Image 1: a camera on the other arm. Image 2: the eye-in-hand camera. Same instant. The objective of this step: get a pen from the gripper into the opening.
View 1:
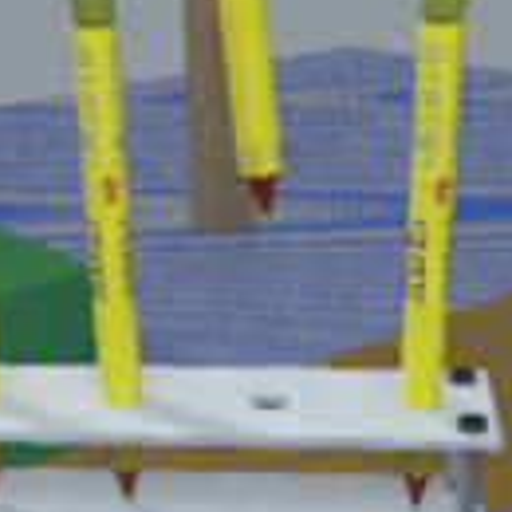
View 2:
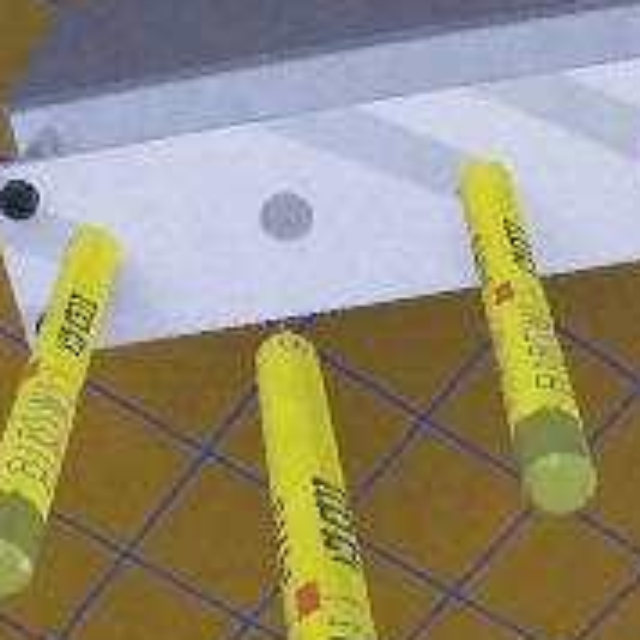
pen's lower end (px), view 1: (268, 226)
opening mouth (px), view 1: (269, 401)
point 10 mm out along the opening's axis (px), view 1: (269, 358)
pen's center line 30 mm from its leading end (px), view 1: (250, 75)
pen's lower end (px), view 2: (281, 327)
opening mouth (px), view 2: (286, 217)
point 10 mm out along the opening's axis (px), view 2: (285, 242)
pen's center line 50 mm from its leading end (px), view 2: (309, 502)
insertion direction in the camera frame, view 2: [0.00, -0.46, 0.89]
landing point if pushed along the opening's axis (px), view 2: (286, 217)
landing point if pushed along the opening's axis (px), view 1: (269, 401)

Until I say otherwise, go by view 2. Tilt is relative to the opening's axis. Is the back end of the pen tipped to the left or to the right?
right

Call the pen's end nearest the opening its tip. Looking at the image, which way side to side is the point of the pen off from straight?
Left

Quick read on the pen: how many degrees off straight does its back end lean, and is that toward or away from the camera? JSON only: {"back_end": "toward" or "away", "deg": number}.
{"back_end": "toward", "deg": 4}

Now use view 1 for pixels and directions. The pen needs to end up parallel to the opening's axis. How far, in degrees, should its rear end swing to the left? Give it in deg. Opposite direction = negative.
-6

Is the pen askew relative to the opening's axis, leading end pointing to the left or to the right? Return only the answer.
right
